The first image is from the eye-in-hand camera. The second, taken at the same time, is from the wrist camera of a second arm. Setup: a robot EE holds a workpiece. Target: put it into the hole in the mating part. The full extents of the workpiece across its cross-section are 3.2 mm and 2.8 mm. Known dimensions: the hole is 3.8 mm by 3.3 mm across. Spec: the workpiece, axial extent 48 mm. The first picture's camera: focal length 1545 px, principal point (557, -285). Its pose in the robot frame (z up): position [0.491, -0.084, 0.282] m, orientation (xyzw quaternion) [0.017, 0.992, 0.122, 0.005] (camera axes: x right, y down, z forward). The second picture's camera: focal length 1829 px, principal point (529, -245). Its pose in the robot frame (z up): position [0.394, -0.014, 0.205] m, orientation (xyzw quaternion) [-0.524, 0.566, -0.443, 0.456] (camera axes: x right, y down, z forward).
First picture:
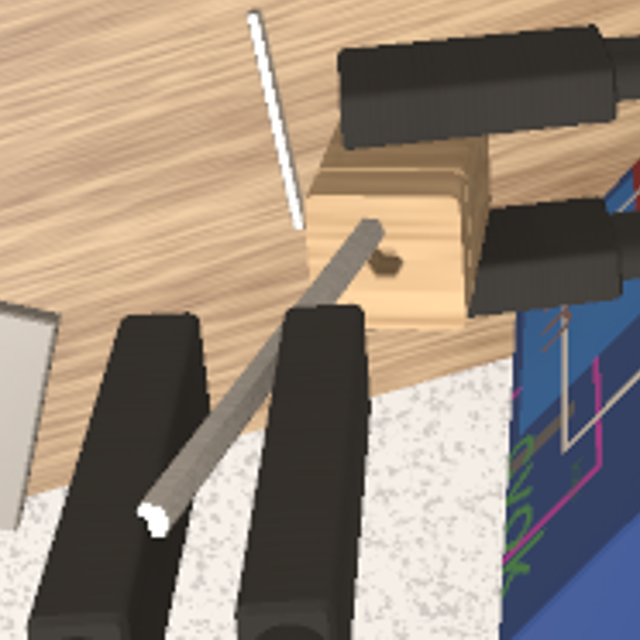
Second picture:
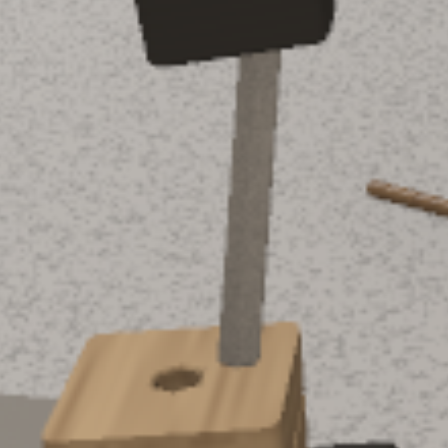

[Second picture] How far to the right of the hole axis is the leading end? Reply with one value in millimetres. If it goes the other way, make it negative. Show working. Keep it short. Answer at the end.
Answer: Leading end at (238, 361), hole at (178, 378)
Gap along the axis ≈ 0.4 mm
Pushed straight in, it lands at (238, 367)
Its miss has a component of 61.5 px right
Scale that way ≈ 14.49 px/mm
Offset = 61.5 / 14.49 = 4.2 mm
So: 4.2

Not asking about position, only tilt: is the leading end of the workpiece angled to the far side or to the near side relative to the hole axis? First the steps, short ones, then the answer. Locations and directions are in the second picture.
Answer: If it were straight, the workpiece would be seen about 65° from end-on
It's seen about 73° from end-on
Its back end leans 73 - 65 = 8° to the far side, so its leading end points to the near side
So: near side
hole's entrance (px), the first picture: (385, 263)
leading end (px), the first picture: (371, 230)
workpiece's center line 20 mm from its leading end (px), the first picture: (298, 327)
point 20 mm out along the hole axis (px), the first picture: (346, 389)
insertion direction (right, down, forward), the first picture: [0.07, -0.24, 0.97]
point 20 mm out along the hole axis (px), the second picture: (156, 102)
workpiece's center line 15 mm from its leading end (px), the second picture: (253, 149)
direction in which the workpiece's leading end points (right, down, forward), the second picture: [-0.07, 1.00, -0.02]
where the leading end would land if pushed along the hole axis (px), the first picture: (372, 228)

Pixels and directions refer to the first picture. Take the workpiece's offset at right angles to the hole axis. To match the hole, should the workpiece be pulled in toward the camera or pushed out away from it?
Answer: Pushed out
